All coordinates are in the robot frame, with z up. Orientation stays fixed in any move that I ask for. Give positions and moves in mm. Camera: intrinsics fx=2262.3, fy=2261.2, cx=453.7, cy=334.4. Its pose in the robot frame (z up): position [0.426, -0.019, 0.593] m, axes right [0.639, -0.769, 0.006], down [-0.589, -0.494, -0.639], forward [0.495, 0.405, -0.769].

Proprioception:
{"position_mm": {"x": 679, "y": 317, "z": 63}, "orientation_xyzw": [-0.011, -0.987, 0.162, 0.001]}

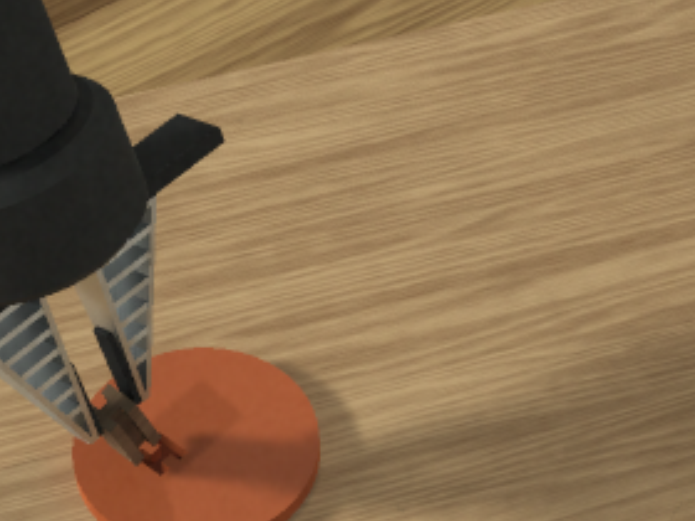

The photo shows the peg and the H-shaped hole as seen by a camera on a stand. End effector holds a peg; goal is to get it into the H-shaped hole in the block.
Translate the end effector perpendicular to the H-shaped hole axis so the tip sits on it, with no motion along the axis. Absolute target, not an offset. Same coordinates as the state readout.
{"x": 684, "y": 312, "z": 63}

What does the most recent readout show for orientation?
[-0.011, -0.987, 0.162, 0.001]
